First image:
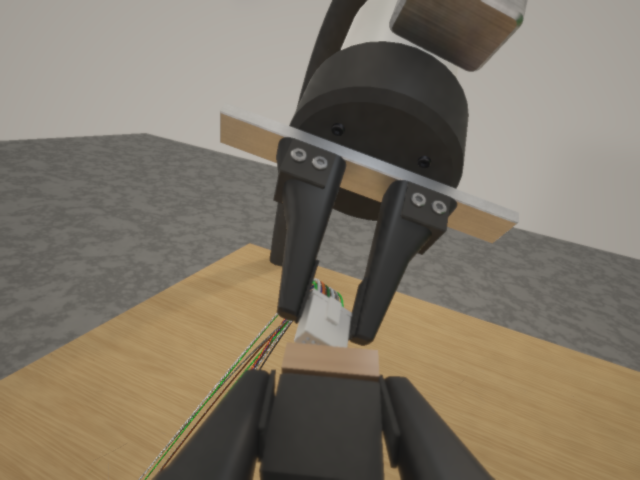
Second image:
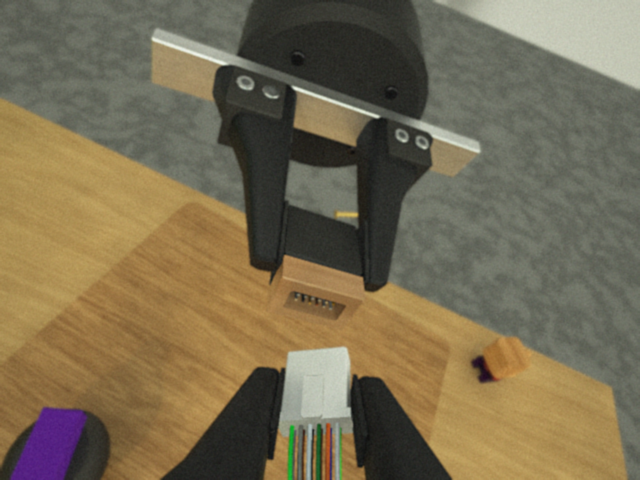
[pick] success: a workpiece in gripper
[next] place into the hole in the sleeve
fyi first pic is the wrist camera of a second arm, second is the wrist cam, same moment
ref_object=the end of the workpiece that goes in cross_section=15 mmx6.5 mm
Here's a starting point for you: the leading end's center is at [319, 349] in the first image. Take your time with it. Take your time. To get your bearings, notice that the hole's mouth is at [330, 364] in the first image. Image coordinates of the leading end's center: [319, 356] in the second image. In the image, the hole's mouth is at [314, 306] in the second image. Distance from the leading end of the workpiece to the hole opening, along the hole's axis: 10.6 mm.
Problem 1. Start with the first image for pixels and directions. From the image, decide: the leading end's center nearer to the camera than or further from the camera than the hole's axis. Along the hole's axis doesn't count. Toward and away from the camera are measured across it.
Further
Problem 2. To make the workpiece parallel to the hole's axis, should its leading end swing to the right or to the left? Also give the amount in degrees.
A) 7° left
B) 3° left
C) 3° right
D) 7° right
C
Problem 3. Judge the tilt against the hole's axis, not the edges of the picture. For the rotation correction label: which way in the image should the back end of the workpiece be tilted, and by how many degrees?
Left, 3°
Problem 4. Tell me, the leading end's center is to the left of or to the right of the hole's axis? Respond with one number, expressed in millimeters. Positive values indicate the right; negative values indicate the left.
-3.4
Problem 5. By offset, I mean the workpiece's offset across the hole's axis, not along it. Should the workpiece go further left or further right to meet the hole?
right
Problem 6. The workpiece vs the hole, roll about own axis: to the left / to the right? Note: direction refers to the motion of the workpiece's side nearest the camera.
Right
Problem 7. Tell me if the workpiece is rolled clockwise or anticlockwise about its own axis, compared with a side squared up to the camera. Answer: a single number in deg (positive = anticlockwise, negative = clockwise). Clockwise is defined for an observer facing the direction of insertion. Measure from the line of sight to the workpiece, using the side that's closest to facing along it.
+27
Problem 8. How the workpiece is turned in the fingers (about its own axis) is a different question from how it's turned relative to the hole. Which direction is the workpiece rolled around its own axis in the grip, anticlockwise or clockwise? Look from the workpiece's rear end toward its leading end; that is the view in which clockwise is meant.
Anticlockwise
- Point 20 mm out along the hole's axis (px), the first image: [335, 312]
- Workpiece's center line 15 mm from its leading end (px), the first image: [326, 313]
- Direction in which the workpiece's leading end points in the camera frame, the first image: [-0.15, 0.52, -0.84]
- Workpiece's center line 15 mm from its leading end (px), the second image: [316, 413]
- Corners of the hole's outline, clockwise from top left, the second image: [291, 290], [347, 305], [336, 321], [282, 307]
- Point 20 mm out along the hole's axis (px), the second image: [314, 374]
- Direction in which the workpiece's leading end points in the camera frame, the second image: [0.04, -0.61, 0.79]
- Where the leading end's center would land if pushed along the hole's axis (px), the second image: [319, 323]
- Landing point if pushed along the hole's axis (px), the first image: [316, 378]
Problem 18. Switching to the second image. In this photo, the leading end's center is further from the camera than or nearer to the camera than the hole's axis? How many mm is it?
Further, 7.0 mm
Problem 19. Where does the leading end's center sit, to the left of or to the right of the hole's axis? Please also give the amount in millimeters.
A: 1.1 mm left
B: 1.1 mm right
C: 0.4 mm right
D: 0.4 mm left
B
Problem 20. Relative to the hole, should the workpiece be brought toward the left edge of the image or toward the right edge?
It should be brought toward the left edge.
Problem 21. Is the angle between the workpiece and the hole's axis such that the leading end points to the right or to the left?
Right
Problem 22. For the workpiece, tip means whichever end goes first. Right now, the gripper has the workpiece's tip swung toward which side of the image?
Right
